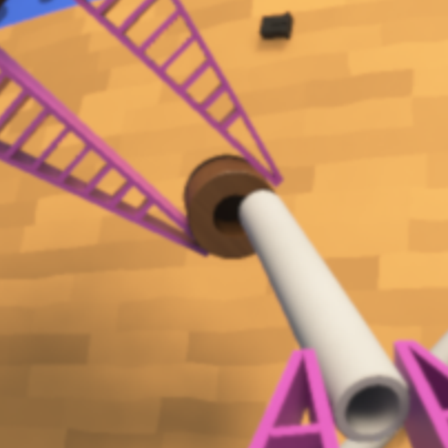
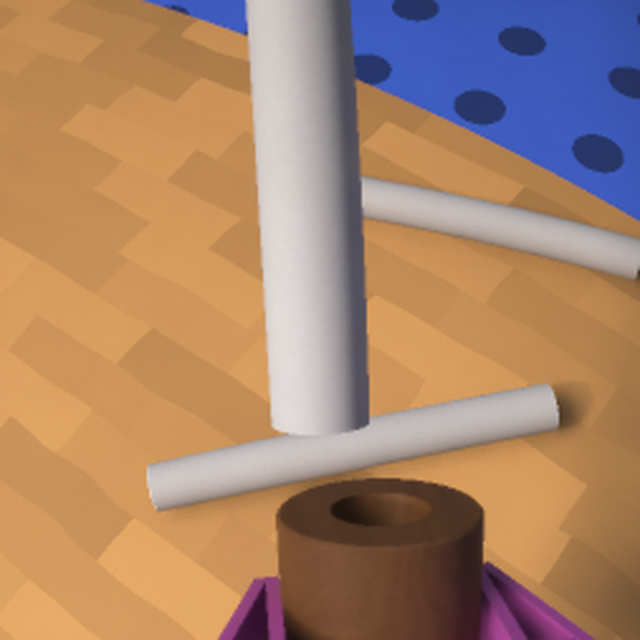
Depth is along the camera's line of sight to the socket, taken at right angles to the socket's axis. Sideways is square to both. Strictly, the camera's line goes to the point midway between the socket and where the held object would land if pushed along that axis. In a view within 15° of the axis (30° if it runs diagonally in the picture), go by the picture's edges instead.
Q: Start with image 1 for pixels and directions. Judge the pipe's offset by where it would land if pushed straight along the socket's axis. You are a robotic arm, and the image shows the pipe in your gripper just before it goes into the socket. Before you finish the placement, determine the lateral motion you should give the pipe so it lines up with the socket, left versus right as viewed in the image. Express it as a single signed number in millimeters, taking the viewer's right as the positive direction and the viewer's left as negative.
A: -7.1 mm

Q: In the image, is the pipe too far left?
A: No
